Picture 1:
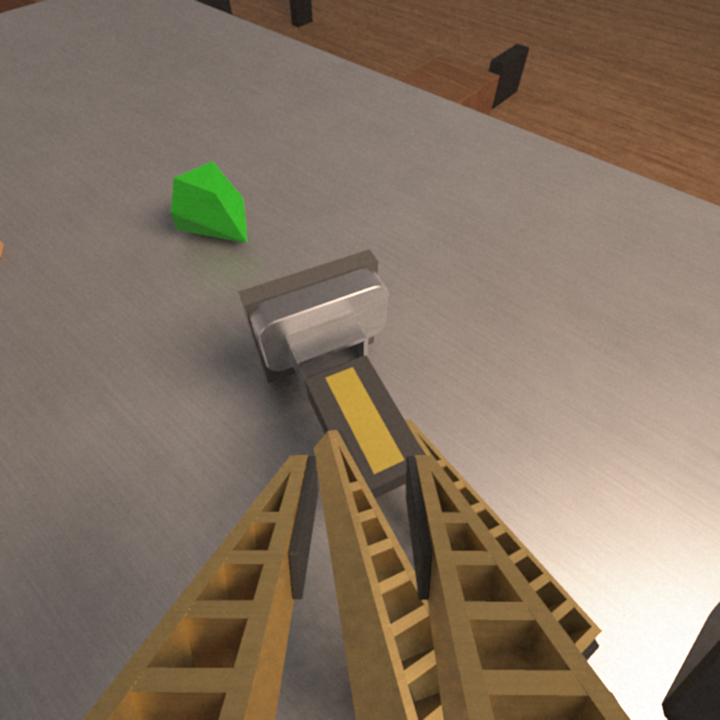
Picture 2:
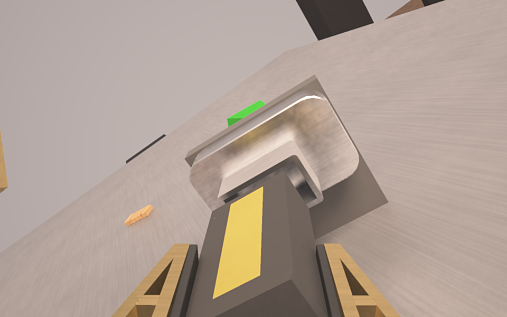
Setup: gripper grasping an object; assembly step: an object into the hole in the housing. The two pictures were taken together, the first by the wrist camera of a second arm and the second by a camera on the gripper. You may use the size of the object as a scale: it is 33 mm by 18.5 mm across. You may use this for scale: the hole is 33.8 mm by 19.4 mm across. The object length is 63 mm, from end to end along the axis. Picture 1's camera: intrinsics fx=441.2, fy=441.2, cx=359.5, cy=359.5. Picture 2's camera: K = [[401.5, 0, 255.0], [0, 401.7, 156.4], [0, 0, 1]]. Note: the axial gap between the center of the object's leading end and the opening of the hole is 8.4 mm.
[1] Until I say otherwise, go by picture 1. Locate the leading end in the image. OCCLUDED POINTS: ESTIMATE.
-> (335, 374)
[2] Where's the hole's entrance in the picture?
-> (334, 362)
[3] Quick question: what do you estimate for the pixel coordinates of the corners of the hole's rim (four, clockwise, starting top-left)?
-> (302, 364), (364, 340), (363, 361), (306, 384)
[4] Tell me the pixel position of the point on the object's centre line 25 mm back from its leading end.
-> (356, 414)
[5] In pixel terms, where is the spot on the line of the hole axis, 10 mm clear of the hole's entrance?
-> (342, 377)
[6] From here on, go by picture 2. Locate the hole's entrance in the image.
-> (270, 199)
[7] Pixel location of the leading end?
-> (260, 207)
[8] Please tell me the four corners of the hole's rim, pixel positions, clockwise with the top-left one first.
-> (223, 200), (293, 160), (317, 198), (248, 235)
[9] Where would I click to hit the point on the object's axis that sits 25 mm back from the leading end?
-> (258, 243)
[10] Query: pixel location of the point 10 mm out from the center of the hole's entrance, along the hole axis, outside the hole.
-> (270, 210)
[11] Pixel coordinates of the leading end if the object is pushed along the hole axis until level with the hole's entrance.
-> (260, 198)
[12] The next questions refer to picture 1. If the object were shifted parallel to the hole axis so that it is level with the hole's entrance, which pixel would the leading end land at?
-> (329, 362)
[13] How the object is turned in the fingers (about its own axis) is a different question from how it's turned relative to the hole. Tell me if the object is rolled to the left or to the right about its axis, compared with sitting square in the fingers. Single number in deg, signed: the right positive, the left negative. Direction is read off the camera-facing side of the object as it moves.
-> -31.9
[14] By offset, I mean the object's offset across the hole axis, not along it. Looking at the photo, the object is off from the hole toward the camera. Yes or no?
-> Yes
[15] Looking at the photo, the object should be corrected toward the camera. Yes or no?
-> No
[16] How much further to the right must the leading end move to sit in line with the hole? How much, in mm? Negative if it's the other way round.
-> 2.5
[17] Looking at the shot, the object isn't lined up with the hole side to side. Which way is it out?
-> Left
